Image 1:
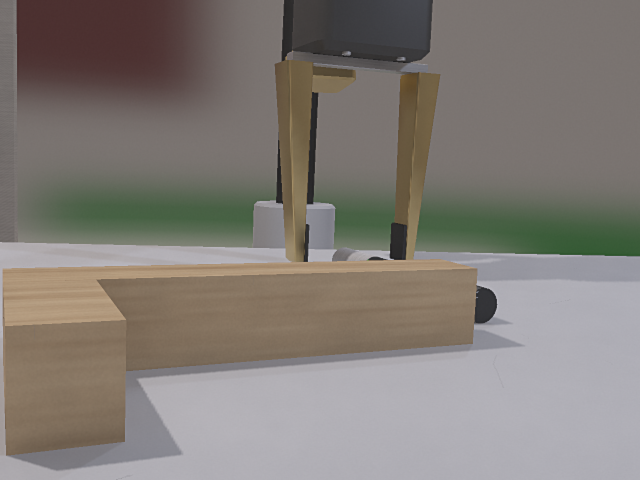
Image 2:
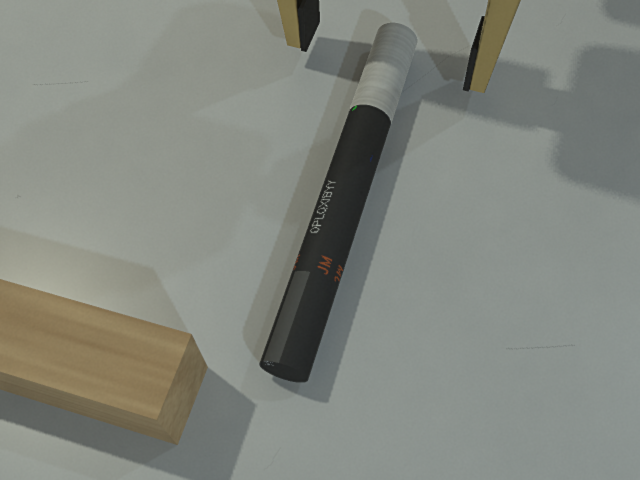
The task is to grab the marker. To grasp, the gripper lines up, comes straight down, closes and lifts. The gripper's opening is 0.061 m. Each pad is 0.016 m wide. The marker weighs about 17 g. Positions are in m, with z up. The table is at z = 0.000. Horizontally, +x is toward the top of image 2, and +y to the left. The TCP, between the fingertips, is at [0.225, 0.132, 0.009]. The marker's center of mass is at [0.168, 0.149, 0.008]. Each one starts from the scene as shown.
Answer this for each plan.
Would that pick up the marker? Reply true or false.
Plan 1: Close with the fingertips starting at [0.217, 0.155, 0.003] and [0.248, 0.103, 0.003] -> false
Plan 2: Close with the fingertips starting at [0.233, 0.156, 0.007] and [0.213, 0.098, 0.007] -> true
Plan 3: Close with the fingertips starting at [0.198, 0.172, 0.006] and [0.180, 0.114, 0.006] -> true
